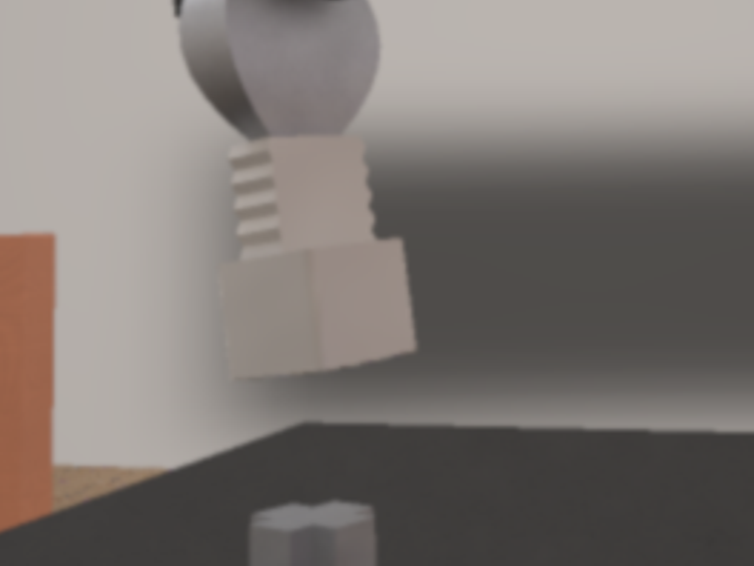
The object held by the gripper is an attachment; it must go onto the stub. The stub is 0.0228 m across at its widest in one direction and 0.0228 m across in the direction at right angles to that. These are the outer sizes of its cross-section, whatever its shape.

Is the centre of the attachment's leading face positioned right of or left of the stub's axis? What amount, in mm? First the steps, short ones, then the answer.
Leading end at [324, 366], stub at [312, 515]
Gap along the axis ≈ 28.4 mm
Pushed straight on, it lands at [324, 510]
Its miss has a component of 12.0 px right
Scale that way ≈ 5.16 px/mm
Offset = 12.0 / 5.16 = 2.3 mm
Answer: right, 2.3 mm
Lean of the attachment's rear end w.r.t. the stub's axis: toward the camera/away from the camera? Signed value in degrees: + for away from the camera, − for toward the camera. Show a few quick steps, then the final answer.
If it were straight, the attachment would be seen about 84° from end-on
It's seen about 87° from end-on
Its rear end leans 87 - 84 = 3° away from the camera, so its leading end points toward the camera
Answer: 3
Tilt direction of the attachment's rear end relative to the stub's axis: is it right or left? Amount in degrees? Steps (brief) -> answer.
Leading end at [324, 366]
50 mm back along its center line: [294, 121]
If it were straight, that would be at [324, 117]
The difference has a component of 29.5 px left
At about 4.98 px/mm, that's 29.5 / 4.98 = 5.9 mm
Its rear end leans asin(5.9 / 50) = 7° that way, so its leading end points right
Answer: left, 7°
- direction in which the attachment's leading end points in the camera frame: [0.15, 0.98, -0.12]
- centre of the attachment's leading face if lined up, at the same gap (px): [312, 368]
